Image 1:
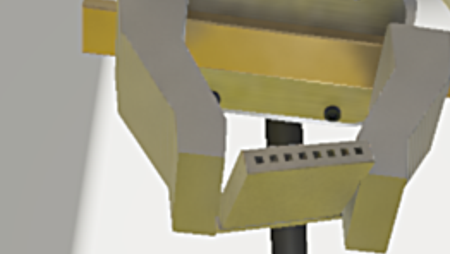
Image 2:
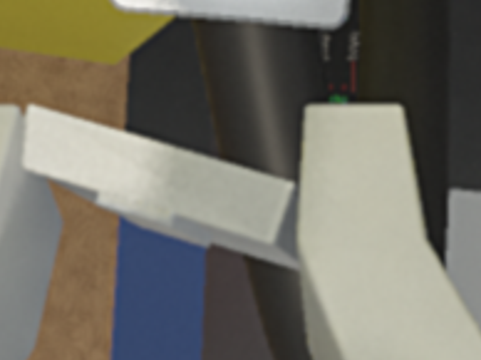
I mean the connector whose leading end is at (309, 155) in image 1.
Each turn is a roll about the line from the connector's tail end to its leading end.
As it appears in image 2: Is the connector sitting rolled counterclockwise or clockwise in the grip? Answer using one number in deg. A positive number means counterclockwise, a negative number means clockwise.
-18.0
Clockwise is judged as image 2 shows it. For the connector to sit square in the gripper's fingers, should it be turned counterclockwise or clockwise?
counterclockwise
